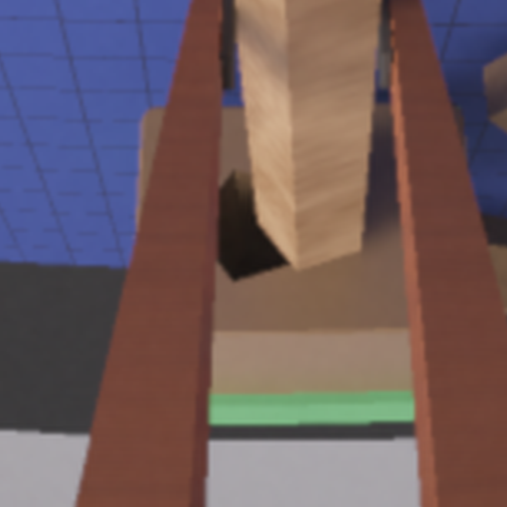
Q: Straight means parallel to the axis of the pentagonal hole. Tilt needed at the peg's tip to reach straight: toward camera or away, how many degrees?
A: Away, 2°

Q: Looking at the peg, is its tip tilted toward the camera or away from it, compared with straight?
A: toward

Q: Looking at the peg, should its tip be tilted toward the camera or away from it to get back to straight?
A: away

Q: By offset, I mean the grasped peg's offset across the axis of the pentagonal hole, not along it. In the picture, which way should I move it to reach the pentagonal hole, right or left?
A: left

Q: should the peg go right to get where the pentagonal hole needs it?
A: no

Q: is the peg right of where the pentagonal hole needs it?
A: yes
